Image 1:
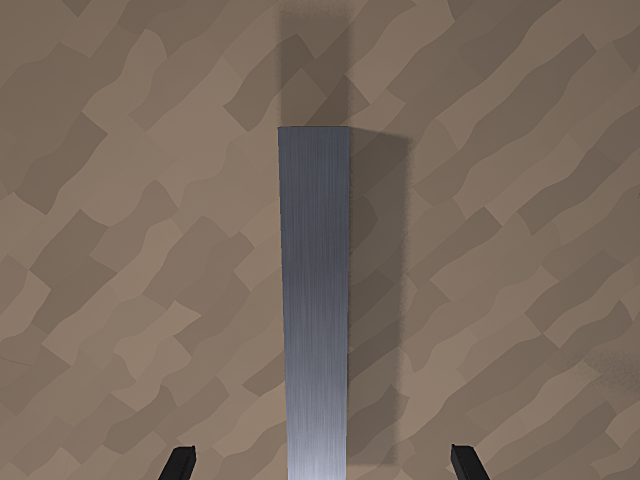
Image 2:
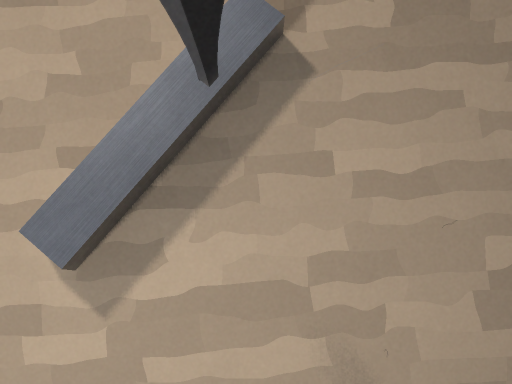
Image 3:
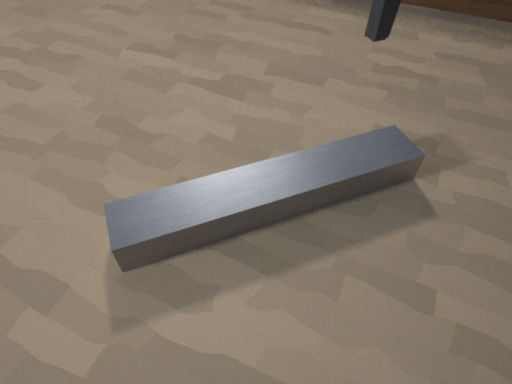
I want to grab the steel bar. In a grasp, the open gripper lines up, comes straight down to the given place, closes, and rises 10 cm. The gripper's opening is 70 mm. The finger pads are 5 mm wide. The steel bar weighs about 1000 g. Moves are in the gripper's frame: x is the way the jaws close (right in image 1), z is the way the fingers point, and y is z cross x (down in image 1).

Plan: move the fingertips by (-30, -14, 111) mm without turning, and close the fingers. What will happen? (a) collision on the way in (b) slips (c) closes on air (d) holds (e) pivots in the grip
a

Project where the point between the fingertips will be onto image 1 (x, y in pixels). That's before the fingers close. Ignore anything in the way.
(262, 271)

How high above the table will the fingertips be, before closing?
10 mm

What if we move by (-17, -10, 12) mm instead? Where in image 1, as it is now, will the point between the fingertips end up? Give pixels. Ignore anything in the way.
(266, 394)

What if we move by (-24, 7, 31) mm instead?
(254, 404)
